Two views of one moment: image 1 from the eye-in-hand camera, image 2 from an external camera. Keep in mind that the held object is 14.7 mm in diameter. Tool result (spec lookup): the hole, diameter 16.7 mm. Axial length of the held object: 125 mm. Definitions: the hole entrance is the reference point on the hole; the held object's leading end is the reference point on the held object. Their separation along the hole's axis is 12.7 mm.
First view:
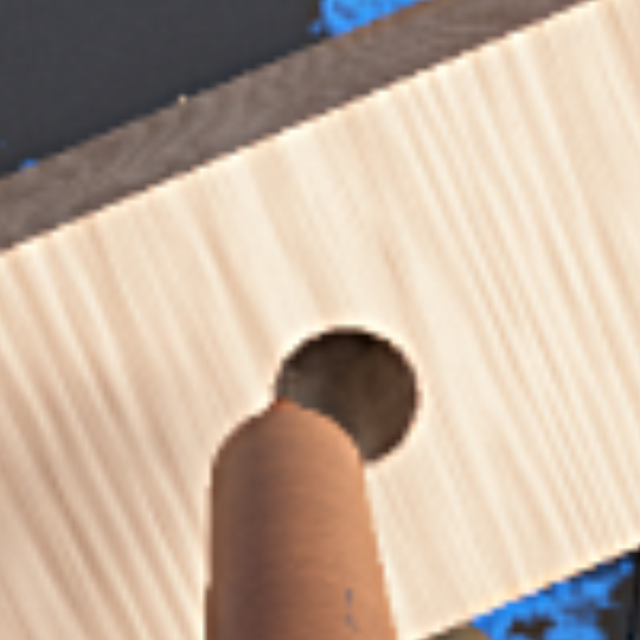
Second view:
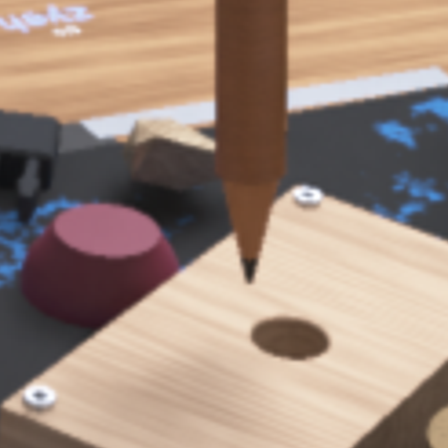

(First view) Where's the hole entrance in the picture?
(344,401)
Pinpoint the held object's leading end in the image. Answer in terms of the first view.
(280,401)
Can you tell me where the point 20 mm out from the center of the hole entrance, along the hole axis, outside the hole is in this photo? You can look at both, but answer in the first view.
(365,479)
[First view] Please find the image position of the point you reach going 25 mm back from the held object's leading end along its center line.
(287,481)
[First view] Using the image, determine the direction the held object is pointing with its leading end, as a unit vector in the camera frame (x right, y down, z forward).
[-0.01, -0.01, 1.00]
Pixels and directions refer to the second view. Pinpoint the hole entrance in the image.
(290,337)
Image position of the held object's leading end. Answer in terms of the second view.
(249,282)
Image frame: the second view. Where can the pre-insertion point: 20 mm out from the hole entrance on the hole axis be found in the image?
(301,255)
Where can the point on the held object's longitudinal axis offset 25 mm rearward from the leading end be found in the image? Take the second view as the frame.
(250,174)
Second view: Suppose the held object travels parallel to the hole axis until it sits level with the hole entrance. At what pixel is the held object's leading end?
(242,334)
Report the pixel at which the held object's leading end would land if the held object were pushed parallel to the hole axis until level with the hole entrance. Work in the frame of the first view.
(271,355)
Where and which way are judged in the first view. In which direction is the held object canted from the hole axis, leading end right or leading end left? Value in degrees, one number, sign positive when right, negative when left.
2
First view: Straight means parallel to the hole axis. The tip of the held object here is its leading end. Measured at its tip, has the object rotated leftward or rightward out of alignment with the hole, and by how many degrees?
Rightward, 2°
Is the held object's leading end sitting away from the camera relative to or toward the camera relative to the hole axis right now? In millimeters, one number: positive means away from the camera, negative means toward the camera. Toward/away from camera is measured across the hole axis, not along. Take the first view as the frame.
-7
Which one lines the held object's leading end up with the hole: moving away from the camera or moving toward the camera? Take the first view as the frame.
away
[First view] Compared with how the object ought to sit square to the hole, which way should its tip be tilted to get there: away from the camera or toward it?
Toward it
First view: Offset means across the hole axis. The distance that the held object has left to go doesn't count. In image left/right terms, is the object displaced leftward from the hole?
Yes
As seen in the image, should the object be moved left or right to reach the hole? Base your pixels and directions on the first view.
Right
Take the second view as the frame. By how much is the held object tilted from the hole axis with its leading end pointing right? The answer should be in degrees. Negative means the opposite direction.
6
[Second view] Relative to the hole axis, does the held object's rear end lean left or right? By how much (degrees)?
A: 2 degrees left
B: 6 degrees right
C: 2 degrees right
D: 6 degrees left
D
